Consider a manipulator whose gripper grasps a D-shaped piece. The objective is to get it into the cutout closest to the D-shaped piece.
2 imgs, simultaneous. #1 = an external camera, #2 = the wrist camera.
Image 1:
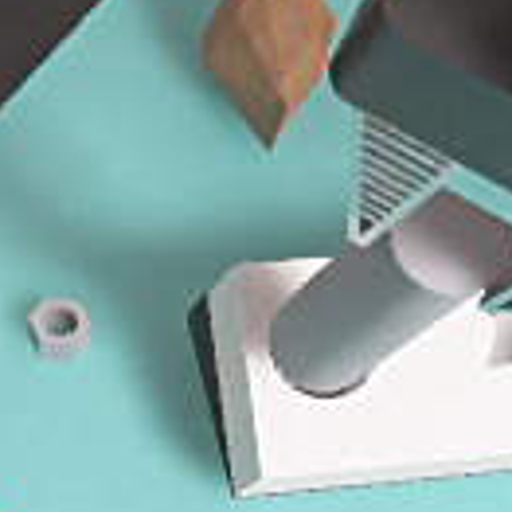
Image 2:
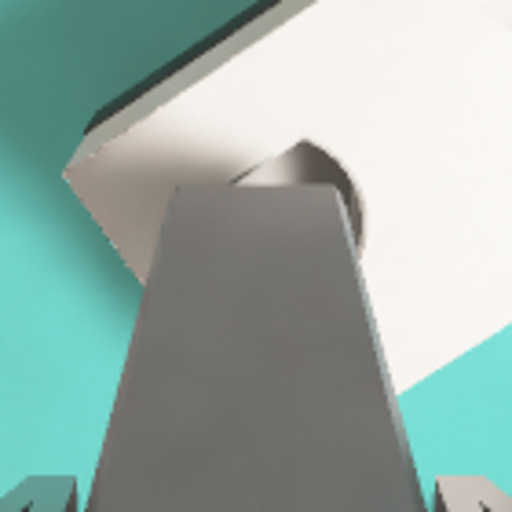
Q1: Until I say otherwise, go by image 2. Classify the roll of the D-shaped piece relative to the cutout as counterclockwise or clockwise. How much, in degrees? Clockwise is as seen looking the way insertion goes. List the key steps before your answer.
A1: Across its leading end, its midline runs from (162, 236) to (349, 236)
Matched to the cutout, that would run from (179, 287) to (334, 185)
So it's rolled about 34° clockwise
Answer: clockwise, 34 degrees
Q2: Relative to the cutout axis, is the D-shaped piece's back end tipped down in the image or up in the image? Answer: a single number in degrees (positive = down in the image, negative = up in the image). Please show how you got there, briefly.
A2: Leading end at (255, 236)
50 mm back along its center line: (255, 329)
If it were straight, that would be at (255, 329)
The difference has a component of 0.0 px down in the image
At about 6.78 px/mm, that's 0.0 / 6.78 = 0.0 mm
Its back end leans asin(0.0 / 50) = 0° that way
Answer: 0
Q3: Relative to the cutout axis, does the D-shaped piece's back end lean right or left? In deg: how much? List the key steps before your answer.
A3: Leading end at (255, 236)
50 mm back along its center line: (255, 329)
If it were straight, that would be at (255, 329)
The difference has a component of 0.0 px left
At about 7.1 px/mm, that's 0.0 / 7.1 = 0.0 mm
Its back end leans asin(0.0 / 50) = 0° that way
Answer: 0 degrees
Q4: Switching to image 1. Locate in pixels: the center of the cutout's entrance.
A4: (323, 346)
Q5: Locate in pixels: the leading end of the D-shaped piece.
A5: (320, 341)
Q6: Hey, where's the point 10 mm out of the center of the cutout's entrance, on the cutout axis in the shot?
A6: (332, 339)
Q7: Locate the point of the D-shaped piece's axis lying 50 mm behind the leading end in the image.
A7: (365, 303)
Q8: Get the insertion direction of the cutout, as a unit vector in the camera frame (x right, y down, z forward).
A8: [-0.10, 0.15, 0.98]
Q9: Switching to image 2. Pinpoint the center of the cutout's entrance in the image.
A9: (269, 225)
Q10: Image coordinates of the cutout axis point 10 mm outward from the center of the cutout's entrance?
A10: (270, 240)
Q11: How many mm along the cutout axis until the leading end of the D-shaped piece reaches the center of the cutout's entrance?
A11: Unclear at this size: about 0 to 8 mm. A closer look would settle it.
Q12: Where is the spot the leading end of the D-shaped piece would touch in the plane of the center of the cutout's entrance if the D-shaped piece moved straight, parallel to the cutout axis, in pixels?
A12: (255, 229)
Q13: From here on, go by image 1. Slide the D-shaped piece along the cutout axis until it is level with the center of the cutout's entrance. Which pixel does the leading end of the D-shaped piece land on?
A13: (316, 344)
